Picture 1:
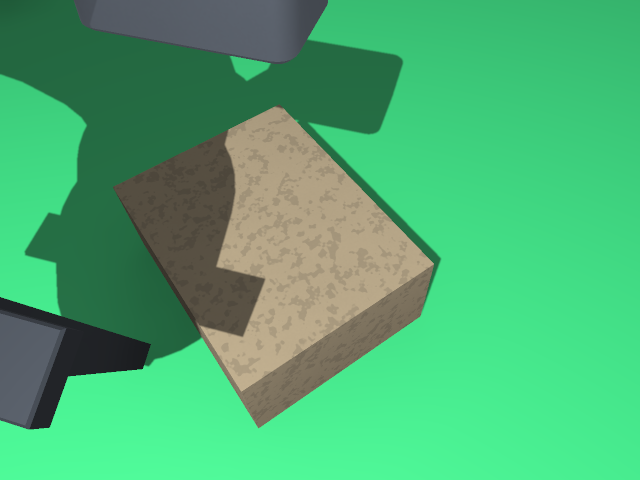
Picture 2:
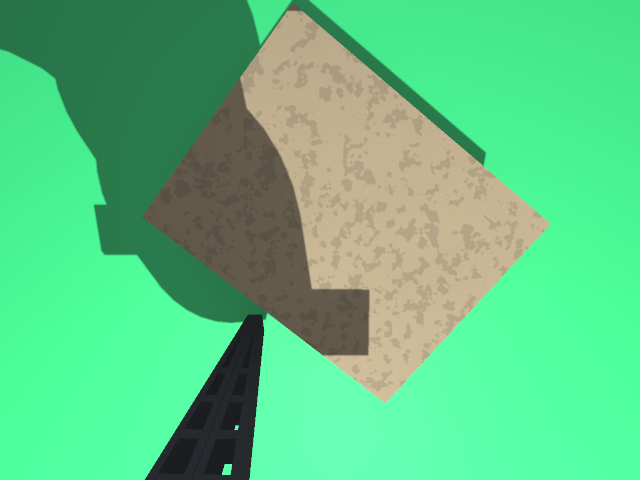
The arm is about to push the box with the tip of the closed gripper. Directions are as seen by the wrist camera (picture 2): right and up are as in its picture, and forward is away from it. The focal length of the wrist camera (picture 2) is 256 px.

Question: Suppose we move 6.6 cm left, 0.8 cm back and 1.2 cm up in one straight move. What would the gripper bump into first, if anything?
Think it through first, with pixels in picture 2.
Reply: Path of the gripper's tip: (256, 322) to (102, 301)
Height above the table: 0.7 cm to 1.4 cm
Nothing is in the way.
Answer: Nothing
